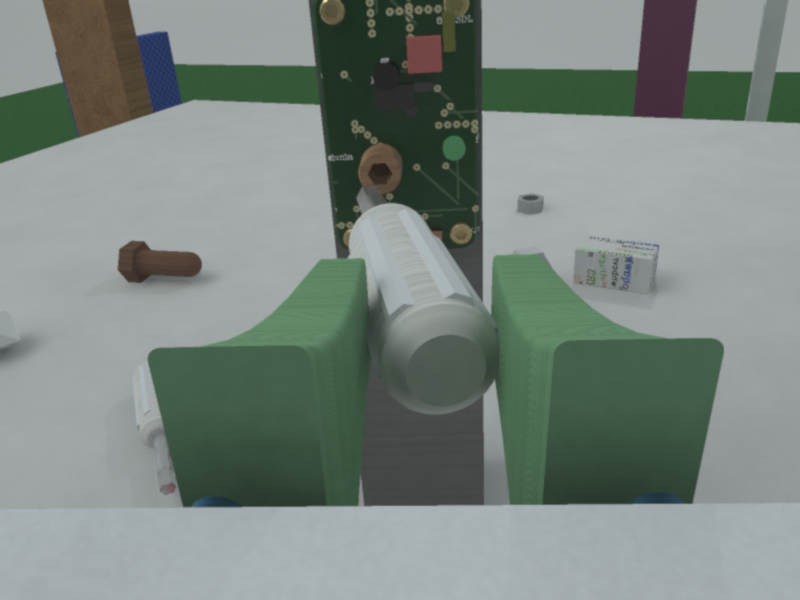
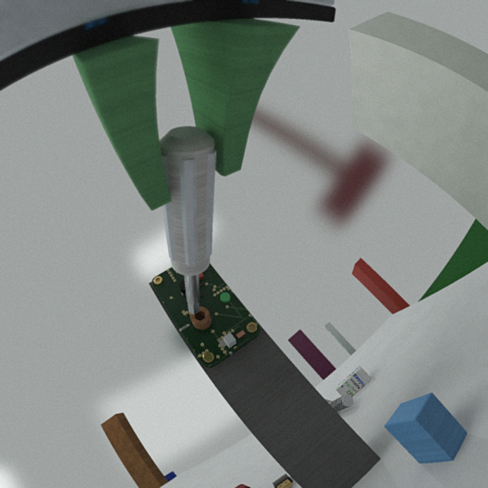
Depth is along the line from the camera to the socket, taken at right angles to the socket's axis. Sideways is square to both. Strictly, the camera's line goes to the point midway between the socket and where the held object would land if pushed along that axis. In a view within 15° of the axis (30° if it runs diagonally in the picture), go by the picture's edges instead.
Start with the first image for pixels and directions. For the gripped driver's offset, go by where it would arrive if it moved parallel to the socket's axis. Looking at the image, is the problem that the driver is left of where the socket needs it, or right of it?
It's left of it.

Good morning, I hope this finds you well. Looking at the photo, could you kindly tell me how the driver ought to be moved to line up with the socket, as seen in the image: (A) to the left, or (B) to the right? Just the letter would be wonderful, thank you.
B

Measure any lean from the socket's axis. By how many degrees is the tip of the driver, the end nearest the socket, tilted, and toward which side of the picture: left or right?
8.9° to the left

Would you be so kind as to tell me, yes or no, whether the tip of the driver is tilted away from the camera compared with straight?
Yes

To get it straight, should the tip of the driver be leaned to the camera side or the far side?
Lean it 7.0° to the camera side.

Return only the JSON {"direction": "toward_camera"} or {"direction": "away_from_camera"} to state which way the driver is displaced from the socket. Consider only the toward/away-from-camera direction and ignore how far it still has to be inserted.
{"direction": "away_from_camera"}

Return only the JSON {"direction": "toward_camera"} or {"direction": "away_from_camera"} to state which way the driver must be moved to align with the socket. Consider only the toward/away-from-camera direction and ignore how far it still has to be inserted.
{"direction": "toward_camera"}
